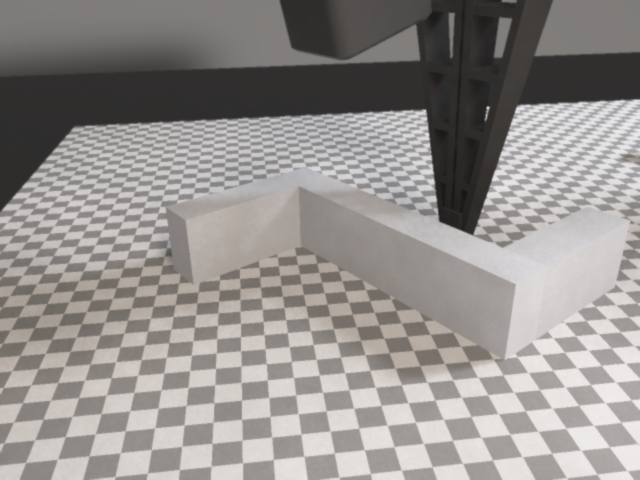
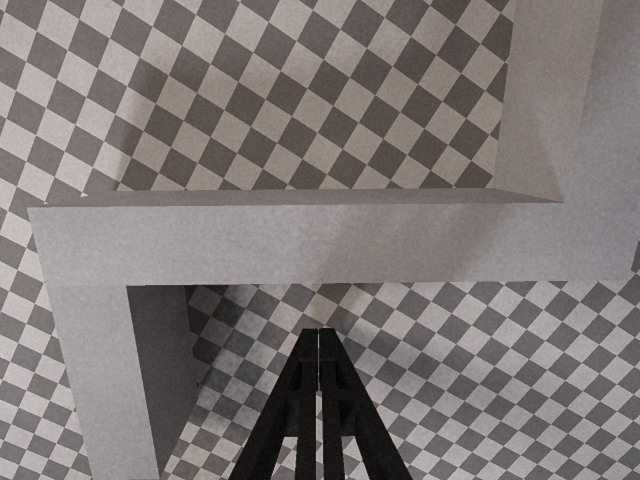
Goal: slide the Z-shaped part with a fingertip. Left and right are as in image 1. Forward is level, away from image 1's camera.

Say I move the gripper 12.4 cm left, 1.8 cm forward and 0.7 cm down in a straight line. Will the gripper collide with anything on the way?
Yes
